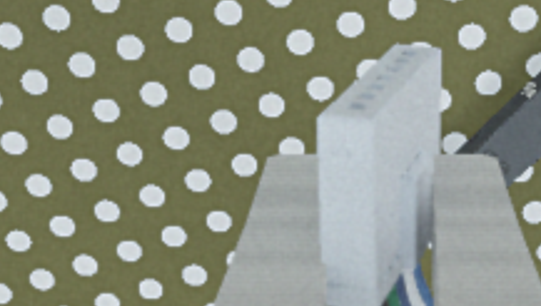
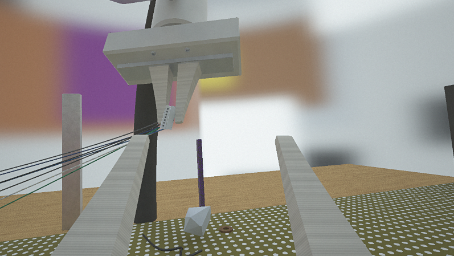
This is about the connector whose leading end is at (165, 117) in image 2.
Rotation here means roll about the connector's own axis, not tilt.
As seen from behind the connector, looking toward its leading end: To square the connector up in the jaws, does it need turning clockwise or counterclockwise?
clockwise
